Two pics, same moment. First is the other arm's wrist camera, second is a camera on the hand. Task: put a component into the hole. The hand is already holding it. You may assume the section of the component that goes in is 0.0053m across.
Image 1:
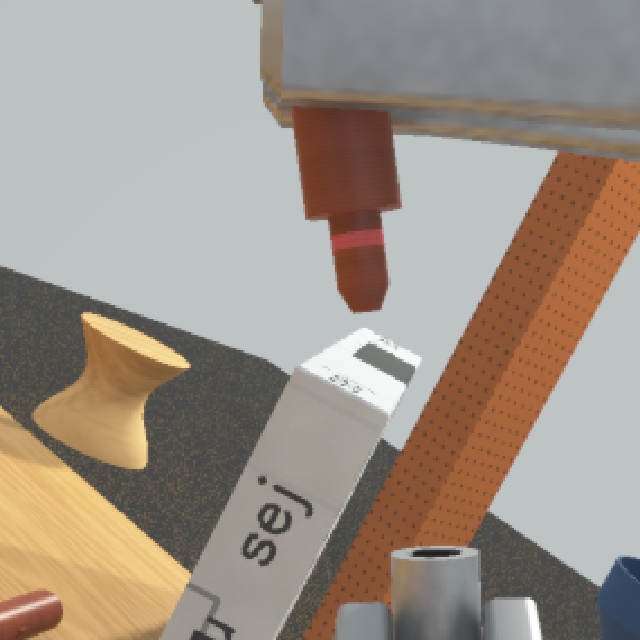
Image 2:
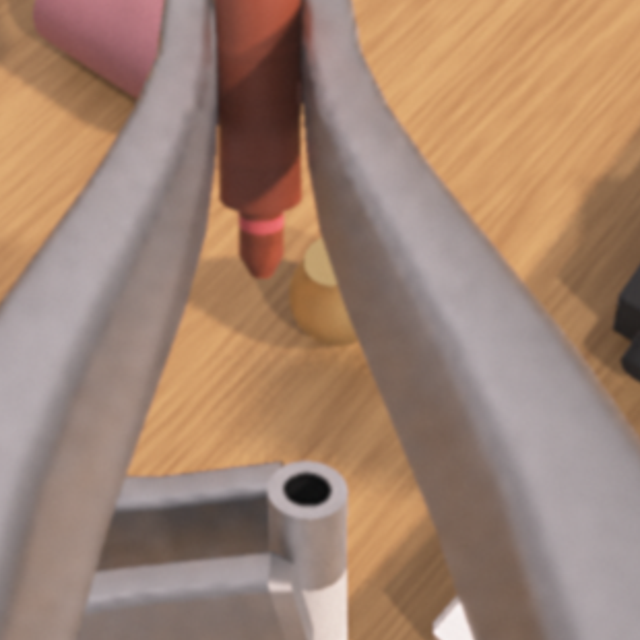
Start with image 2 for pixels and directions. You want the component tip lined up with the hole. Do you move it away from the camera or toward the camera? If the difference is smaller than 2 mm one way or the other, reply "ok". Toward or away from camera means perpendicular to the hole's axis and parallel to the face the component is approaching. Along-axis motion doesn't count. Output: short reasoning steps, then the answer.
Image 2: tip at (261, 273), hole at (307, 489)
Image 1: tip at (366, 312), hole at (434, 552)
Let g be the gap along the axis, d the offset away from image 2's camera, and s the offset to the right in image 2
s ≈ -5.1 mm
In image 2 it looks 23.4 mm out along the axis: 0.75 g + 0.66 d + 0.01 s = 23.4
In image 1 it looks -6.1 mm across the axis (right is positive): -1.0 d - 0.08 s = -6.1
Solving: g = 25.5 mm, d = 6.5 mm
Answer: Toward
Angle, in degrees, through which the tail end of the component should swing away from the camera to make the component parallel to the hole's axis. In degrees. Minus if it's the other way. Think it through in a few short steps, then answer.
If it were straight, the component would be seen about 57° from end-on
It's seen about 63° from end-on
Its tail end leans 63 - 57 = 6° away from the camera, so its tip points toward the camera
Answer: -6
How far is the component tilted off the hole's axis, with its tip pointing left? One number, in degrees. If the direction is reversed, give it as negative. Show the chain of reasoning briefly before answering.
Tip at (261, 273)
30 mm back along its center line: (258, 30)
If it were straight, that would be at (256, 38)
The difference has a component of 1.0 px right
At about 8.97 px/mm, that's 1.0 / 8.97 = 0.1 mm
Its tail end leans asin(0.1 / 30) = 0° that way
Answer: 0
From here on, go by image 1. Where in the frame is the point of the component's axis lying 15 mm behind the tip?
(346, 159)
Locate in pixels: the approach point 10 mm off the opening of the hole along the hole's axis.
(432, 460)
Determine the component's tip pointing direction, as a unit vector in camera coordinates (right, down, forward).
[0.13, 0.98, 0.16]
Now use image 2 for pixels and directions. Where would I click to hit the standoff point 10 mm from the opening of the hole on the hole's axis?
(306, 420)
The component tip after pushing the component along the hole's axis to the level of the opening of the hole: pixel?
(265, 451)
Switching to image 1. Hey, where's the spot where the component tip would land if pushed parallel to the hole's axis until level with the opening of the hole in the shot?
(376, 563)
